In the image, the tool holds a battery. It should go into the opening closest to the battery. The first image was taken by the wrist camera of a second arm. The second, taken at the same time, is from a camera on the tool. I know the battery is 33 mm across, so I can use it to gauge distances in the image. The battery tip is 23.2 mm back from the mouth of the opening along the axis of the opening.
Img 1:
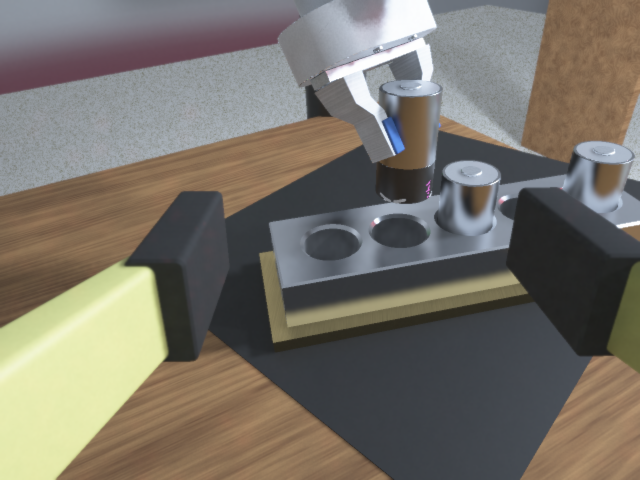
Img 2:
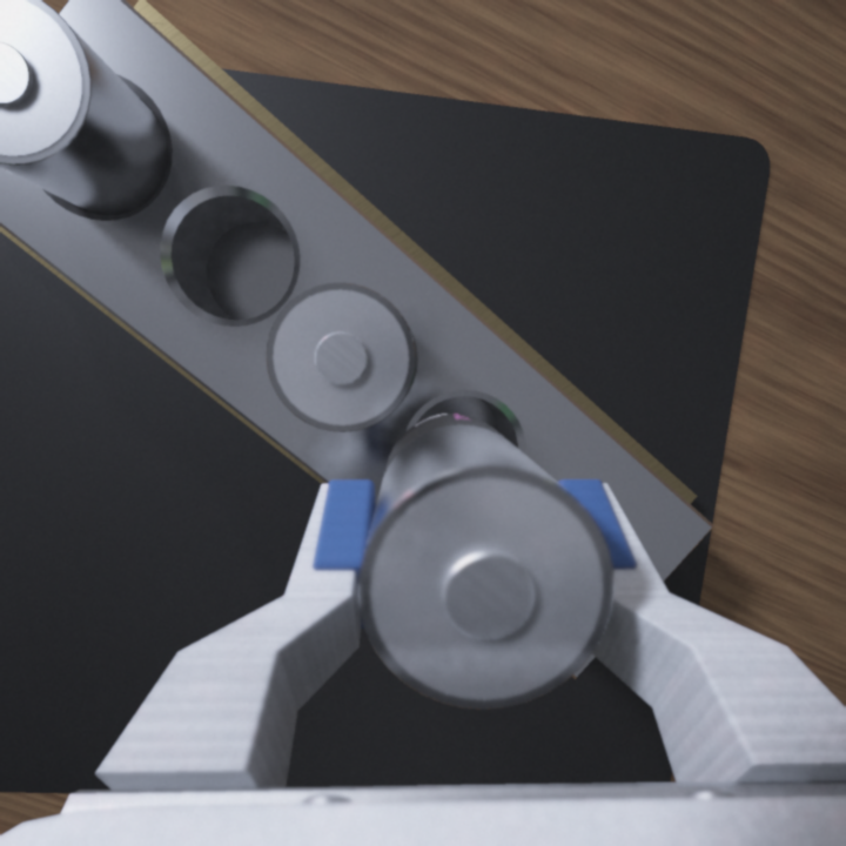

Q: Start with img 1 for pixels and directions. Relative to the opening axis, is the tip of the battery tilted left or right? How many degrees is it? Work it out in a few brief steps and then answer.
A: Tip at (403, 191)
50 mm back along its center line: (409, 108)
If it were straight, that would be at (406, 109)
The difference has a component of 2.3 px right
At about 1.9 px/mm, that's 2.3 / 1.9 = 1.2 mm
Its rear end leans asin(1.2 / 50) = 1° that way, so its tip points left
Answer: 1° left
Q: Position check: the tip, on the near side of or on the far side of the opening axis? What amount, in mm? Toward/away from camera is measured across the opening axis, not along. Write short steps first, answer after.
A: Img 1: tip at (403, 191), opening at (399, 229)
Img 2: tip at (451, 478), opening at (464, 453)
Let g be the gap along the axis, d the offset away from img 1's camera, and s the offset to the right in img 1
s ≈ 1.5 mm
In img 1 it looks 23.1 mm out along the axis: 0.83 g + 0.56 d = 23.1
In img 2 it looks -6.7 mm across the axis (right is positive): -0.99 d + 0.17 s = -6.7
Solving: g = 23.1 mm, d = 7.0 mm
Answer: 7.0 mm to the far side
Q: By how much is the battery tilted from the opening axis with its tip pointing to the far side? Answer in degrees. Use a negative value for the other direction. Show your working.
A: If it were straight, the battery would be seen about 60° from end-on
It's seen about 63° from end-on
Its rear end leans 63 - 60 = 3° to the far side, so its tip points to the near side
Answer: -3
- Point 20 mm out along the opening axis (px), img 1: (400, 201)
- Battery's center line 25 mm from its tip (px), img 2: (460, 508)
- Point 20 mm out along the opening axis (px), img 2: (476, 467)
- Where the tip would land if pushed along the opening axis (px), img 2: (441, 460)
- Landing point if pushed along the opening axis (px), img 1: (401, 223)
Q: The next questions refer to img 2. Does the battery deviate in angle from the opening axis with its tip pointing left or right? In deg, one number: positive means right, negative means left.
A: 3
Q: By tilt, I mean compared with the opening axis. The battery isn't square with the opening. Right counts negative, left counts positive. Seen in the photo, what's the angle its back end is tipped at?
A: 3°
